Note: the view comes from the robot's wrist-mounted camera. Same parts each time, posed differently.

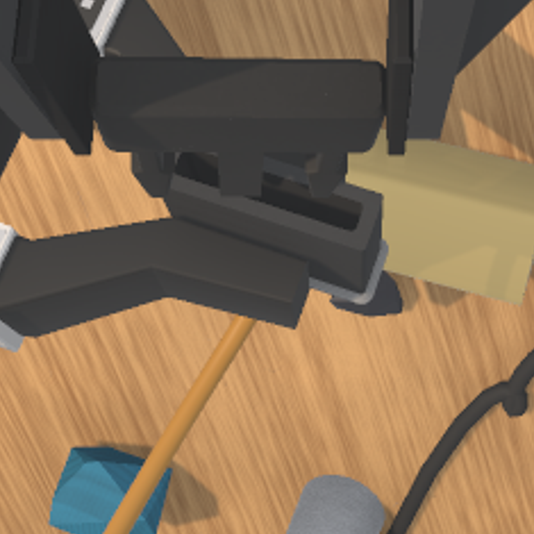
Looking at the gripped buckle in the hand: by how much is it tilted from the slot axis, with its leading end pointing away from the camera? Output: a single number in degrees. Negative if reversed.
6
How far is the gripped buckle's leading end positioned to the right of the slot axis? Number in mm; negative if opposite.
-4.0
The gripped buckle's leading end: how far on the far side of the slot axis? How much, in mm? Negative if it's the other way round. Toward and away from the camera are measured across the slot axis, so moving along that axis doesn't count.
-1.7
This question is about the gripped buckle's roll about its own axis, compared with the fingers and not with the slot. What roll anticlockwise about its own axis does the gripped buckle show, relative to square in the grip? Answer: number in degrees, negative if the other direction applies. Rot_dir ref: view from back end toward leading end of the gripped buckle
2
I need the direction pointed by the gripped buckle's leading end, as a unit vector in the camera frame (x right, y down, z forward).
[-0.11, 0.26, 0.96]

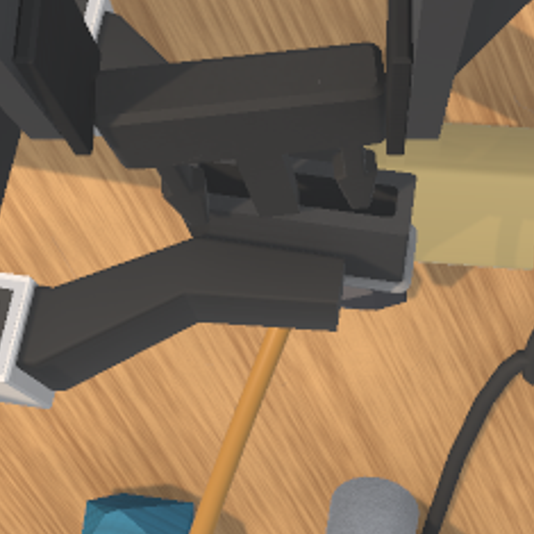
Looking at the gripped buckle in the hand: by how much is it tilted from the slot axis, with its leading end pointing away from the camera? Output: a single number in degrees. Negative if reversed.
-1
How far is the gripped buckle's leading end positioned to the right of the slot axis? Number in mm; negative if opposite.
-2.9
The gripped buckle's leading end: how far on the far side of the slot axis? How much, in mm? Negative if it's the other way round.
-2.3
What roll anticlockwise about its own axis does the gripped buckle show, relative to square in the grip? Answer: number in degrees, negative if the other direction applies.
5
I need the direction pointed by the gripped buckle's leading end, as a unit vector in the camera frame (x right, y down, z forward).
[0.05, 0.34, 0.94]

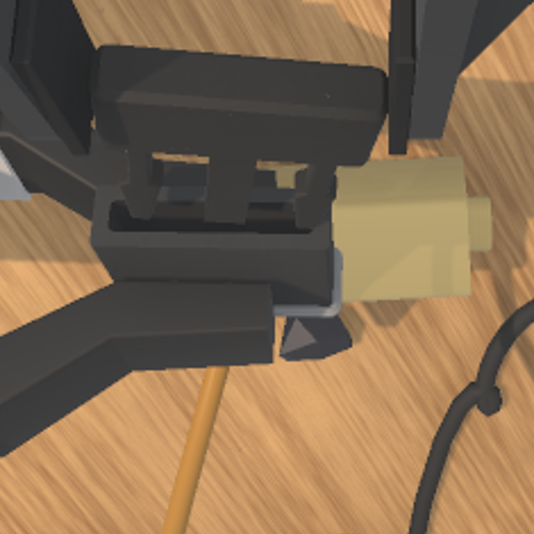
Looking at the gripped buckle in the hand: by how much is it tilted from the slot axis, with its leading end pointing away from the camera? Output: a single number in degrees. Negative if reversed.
5
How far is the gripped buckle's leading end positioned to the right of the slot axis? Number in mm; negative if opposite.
2.3
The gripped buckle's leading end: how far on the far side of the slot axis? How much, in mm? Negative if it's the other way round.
-0.8
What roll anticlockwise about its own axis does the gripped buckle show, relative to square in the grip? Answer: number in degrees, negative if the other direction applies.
0
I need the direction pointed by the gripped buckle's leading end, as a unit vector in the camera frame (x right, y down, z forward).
[-0.17, 0.37, 0.91]

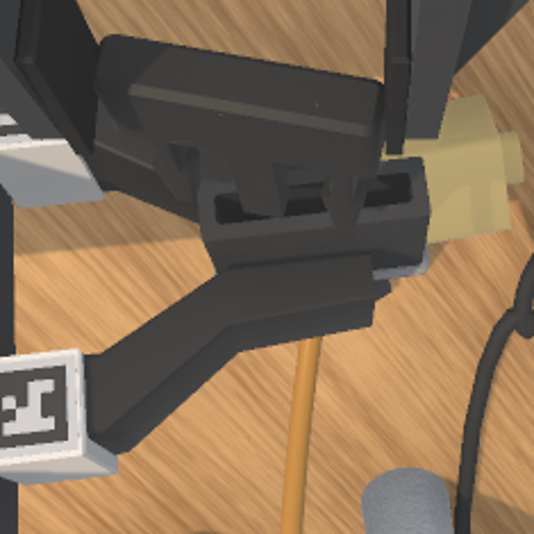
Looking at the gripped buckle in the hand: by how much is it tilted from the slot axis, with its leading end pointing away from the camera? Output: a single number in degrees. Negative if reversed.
0
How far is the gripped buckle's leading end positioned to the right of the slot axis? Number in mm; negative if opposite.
-7.3
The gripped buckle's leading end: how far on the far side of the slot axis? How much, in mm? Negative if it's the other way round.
-1.8
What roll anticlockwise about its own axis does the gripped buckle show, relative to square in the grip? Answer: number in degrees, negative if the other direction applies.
-11
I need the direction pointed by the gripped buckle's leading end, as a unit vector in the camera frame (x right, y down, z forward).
[0.00, 0.34, 0.94]

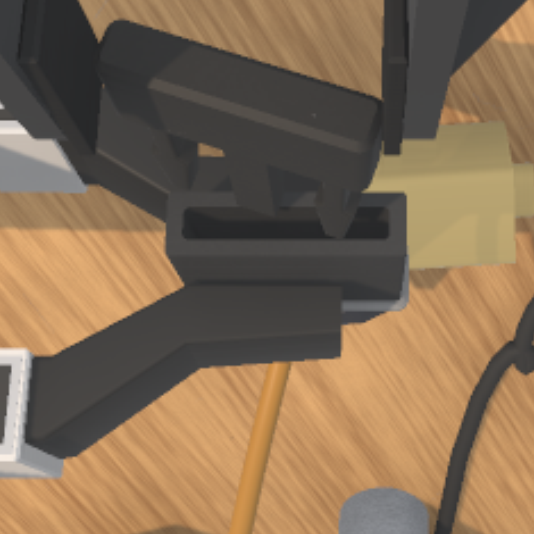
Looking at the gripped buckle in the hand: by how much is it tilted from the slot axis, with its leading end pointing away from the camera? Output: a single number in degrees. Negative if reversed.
1
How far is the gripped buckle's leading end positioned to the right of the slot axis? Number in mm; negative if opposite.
-2.9
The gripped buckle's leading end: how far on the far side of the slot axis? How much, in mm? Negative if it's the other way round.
4.6
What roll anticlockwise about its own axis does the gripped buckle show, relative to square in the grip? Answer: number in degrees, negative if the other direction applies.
-18
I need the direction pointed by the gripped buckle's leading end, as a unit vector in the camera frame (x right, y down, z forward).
[-0.02, 0.32, 0.95]

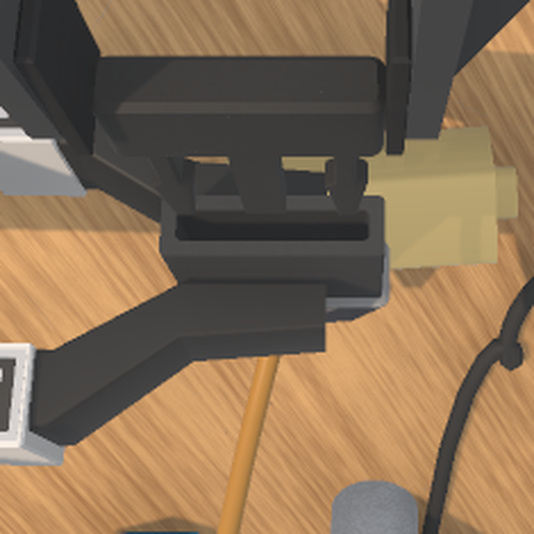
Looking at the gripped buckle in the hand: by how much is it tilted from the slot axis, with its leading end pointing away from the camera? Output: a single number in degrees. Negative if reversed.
0
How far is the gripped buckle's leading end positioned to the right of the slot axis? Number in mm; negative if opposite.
0.0
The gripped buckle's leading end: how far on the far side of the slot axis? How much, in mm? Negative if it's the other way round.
0.0
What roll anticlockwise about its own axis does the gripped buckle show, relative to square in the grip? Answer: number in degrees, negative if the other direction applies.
0
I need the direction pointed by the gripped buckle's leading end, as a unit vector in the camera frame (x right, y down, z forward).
[0.00, 0.33, 0.94]

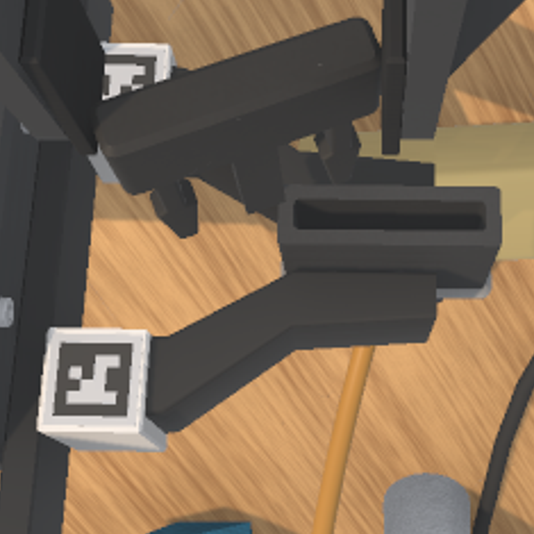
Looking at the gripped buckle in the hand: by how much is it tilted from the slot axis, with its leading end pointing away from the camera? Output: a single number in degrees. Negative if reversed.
1
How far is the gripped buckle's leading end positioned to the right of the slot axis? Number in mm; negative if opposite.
-20.1
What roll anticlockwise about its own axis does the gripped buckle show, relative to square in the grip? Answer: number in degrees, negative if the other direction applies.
21
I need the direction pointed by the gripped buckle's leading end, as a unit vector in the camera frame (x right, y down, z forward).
[-0.02, 0.31, 0.95]

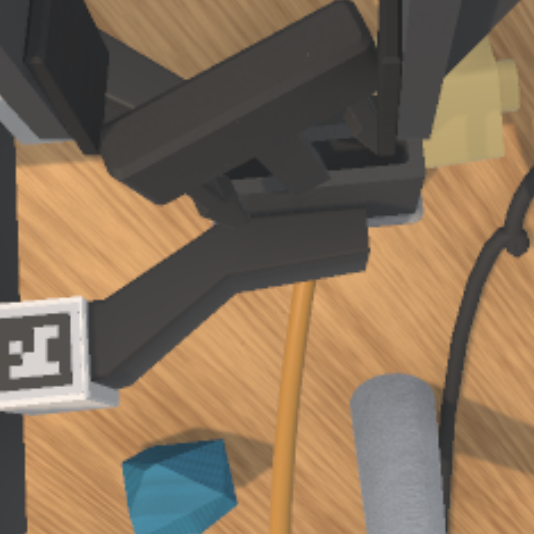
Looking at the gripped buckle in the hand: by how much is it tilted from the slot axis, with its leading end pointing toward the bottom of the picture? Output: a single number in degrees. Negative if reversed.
0
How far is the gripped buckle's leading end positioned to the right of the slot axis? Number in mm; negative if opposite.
-0.1
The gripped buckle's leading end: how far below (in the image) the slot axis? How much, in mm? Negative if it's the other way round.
5.8
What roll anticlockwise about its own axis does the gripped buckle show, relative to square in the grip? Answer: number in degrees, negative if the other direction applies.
26
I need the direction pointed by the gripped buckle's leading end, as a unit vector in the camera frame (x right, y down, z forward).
[0.17, 0.23, 0.96]
